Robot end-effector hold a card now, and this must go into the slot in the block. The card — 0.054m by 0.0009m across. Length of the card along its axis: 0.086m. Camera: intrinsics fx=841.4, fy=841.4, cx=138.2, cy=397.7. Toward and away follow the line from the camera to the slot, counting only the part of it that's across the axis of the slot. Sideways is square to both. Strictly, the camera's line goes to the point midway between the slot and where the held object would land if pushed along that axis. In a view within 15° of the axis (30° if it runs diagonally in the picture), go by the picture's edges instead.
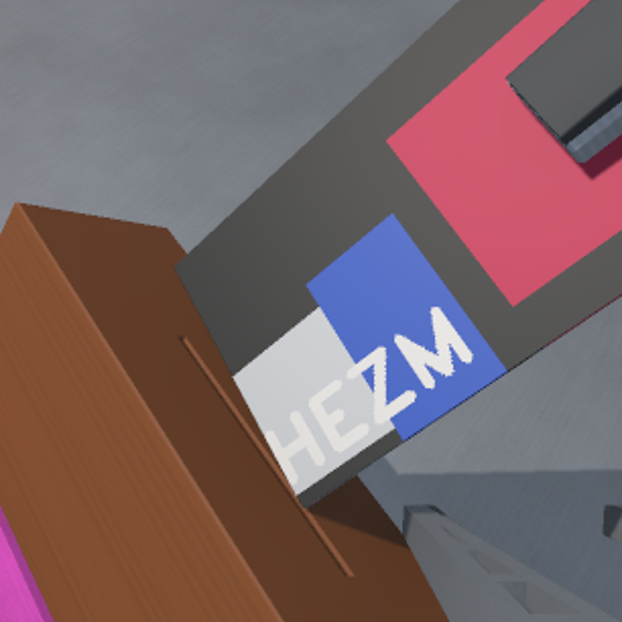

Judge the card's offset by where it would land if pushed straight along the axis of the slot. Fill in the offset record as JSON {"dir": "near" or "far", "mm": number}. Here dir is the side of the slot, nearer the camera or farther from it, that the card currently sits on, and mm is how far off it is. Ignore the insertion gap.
{"dir": "far", "mm": 6.9}
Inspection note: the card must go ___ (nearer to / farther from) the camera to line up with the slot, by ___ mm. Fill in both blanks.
Nearer to, 6.9 mm
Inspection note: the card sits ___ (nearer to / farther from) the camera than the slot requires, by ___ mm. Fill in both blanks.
Farther from, 6.9 mm
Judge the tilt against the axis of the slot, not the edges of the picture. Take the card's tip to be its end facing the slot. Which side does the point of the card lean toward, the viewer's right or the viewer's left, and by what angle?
The viewer's left, 13°
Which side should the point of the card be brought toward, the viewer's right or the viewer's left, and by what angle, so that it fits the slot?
The viewer's right, 13°
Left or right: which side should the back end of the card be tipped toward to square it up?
Left
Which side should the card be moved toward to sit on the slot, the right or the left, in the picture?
right
